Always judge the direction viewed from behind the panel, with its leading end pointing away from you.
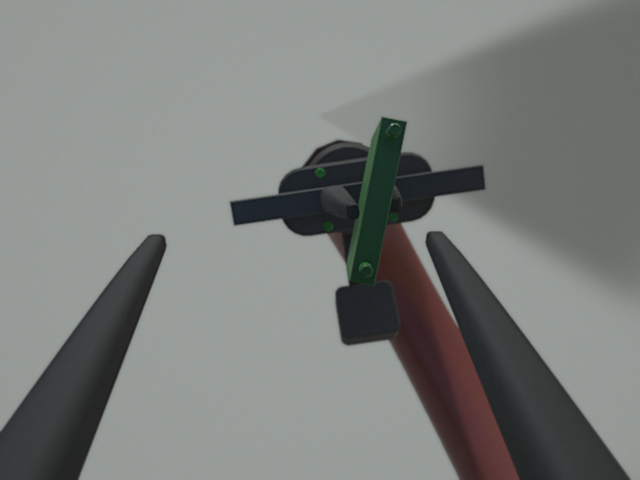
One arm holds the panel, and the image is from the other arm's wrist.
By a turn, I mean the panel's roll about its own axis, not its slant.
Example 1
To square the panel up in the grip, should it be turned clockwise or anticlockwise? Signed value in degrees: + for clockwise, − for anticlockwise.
19.2
